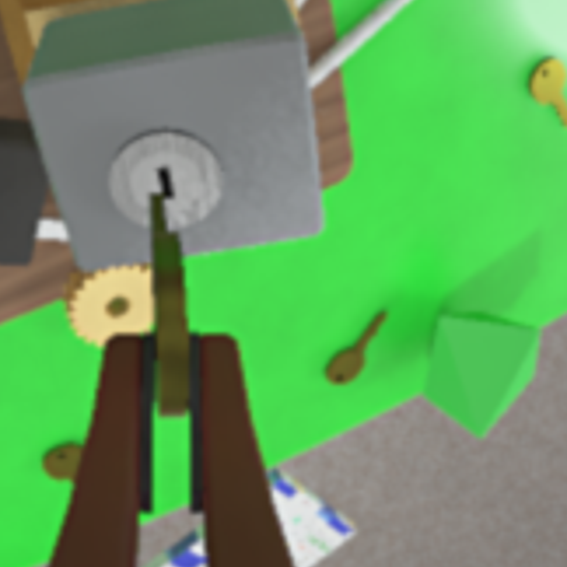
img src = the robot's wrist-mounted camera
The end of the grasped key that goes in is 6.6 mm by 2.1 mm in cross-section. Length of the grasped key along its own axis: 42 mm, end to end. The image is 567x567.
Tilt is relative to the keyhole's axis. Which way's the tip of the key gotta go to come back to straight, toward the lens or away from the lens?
Toward
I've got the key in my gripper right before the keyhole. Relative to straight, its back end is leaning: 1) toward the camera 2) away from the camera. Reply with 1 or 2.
1
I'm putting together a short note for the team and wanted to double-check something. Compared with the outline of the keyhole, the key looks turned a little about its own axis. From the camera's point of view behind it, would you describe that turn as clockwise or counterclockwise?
Clockwise
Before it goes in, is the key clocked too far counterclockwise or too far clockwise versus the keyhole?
clockwise
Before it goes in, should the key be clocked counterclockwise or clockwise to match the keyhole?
counterclockwise
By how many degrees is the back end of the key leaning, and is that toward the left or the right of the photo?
3°, toward the right.
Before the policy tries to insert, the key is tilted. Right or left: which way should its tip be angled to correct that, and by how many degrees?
Right, 3 degrees
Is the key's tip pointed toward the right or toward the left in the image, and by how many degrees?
Toward the left, 3°
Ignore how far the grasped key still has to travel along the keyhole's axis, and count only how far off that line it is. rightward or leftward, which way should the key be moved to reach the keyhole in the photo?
rightward
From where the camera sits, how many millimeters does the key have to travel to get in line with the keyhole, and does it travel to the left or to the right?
1.7 mm, to the right
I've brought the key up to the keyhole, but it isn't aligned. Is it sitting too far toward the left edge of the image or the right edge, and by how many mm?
The left edge, 1.7 mm
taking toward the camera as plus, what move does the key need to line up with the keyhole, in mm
-9.4 mm
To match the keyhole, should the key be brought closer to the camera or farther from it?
Farther
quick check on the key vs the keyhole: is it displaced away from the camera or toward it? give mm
toward the camera, 9.4 mm
